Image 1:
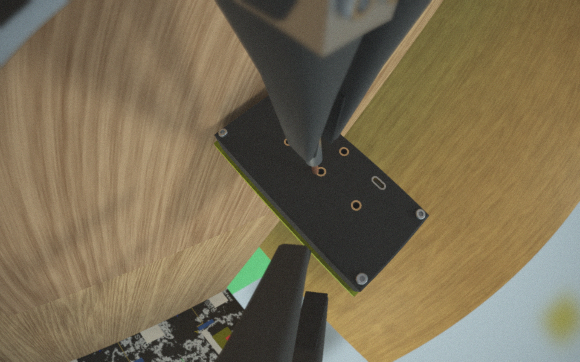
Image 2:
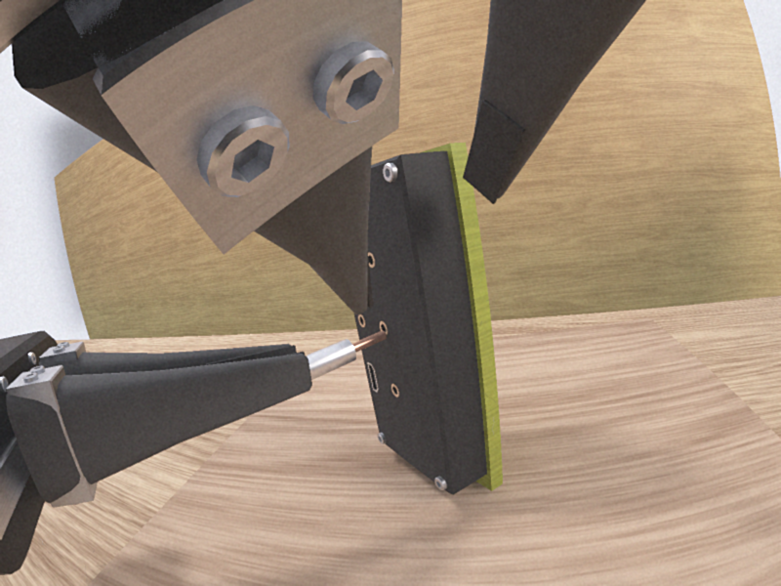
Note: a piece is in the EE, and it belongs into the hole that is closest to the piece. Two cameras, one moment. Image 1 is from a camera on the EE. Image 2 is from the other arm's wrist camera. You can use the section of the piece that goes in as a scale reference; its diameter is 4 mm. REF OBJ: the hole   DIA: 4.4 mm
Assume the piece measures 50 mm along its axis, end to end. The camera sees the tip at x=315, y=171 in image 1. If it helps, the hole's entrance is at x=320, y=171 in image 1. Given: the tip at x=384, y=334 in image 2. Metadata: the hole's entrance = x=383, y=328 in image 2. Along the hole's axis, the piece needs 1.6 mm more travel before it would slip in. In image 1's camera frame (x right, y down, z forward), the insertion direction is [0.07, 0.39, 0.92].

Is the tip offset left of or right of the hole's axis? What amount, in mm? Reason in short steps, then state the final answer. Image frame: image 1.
Tip at x=315, y=171, hole at x=320, y=171
Gap along the axis ≈ 1.6 mm
Pushed straight in, it lands at x=315, y=173
Its miss has a component of 5.3 px left
Scale that way ≈ 1.56 px/mm
Offset = 5.3 / 1.56 = 3.4 mm
=> 3.4 mm left
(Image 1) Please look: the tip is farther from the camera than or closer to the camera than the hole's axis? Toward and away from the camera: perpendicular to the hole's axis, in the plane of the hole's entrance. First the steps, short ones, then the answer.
Image 1: tip at x=315, y=171, hole at x=320, y=171
Image 2: tip at x=384, y=334, hole at x=383, y=328
Let g be the gap along the axis, d the offset away from image 1's camera, and s the offset to the right in image 1
s ≈ -3.4 mm
In image 1 it looks -0.5 mm out along the axis: 0.43 g + 0.9 d + 0.02 s = -0.5
In image 2 it looks 0.4 mm out along the axis: 0.9 g + 0.4 d + 0.17 s = 0.4
Solving: g = 1.7 mm, d = -1.3 mm
=> Closer
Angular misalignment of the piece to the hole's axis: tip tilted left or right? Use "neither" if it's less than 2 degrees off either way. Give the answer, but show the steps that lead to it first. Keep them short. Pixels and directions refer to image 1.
Tip at x=315, y=171
10 mm back along its center line: x=314, y=164
If it were straight, that would be at x=315, y=164
The difference has a component of 1.3 px left
At about 1.67 px/mm, that's 1.3 / 1.67 = 0.8 mm
Its back end leans asin(0.8 / 10) = 5° that way, so its tip points right
=> Right
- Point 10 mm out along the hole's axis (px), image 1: x=321, y=164
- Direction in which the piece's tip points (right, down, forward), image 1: [0.15, 0.39, 0.91]
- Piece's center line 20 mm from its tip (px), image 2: x=345, y=351
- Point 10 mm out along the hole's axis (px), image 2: x=364, y=335
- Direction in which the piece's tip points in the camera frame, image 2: [0.81, -0.32, 0.49]
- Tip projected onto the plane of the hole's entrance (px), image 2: x=387, y=333
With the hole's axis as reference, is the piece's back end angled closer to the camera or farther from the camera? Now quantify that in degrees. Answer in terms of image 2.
2 degrees closer
